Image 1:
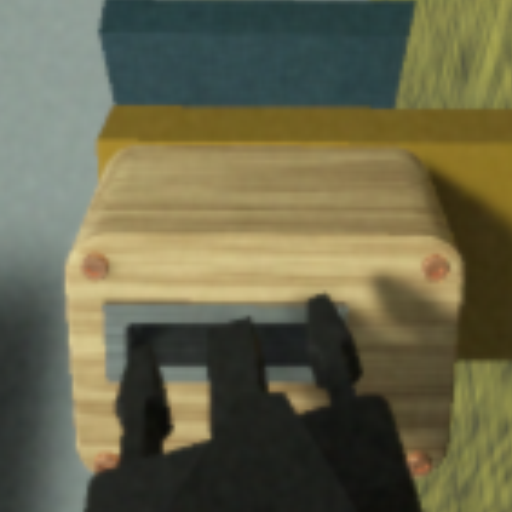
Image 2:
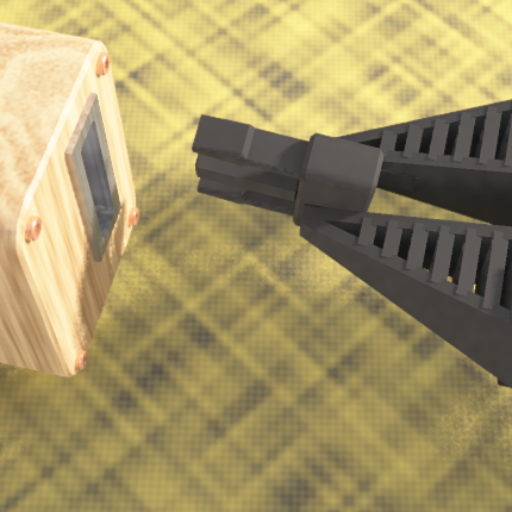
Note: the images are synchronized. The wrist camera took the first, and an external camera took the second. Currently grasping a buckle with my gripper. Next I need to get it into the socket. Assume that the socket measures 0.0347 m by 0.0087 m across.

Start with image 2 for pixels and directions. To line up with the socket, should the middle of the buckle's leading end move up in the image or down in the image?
down
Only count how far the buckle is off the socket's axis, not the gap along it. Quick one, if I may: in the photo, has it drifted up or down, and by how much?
Up, 10.6 mm
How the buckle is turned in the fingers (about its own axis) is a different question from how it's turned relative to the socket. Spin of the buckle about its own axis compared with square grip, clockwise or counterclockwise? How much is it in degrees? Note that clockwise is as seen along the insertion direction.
15° counterclockwise
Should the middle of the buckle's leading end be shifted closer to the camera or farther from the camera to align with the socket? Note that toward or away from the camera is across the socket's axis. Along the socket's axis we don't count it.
closer
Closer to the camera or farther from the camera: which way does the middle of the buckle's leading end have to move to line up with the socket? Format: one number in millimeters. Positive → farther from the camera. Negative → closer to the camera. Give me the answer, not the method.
-9.9
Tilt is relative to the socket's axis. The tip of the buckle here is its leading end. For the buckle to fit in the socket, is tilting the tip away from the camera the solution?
Yes
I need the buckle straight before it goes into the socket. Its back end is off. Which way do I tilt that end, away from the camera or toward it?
Toward the camera.
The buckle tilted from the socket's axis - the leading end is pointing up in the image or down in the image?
up
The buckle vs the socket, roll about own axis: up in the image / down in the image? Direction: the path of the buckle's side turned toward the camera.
down
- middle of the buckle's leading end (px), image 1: [235, 342]
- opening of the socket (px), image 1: [225, 345]
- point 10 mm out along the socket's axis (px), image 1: [222, 383]
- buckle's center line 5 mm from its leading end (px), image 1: [237, 363]
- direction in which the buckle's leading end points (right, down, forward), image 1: [-0.11, -0.31, 0.95]
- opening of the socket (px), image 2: [98, 183]
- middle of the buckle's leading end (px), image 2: [199, 155]
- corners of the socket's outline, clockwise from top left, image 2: [93, 117], [114, 211], [103, 241], [80, 151]
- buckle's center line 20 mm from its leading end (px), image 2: [285, 177]
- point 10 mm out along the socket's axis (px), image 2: [143, 192]
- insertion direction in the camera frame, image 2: [-0.98, -0.21, 0.07]
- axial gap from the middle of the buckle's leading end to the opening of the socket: 18.5 mm
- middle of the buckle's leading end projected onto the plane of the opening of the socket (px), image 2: [120, 139]
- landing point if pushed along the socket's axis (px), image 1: [239, 273]
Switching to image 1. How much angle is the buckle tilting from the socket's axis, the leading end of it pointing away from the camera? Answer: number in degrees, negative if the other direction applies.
1
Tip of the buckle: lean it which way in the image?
Right
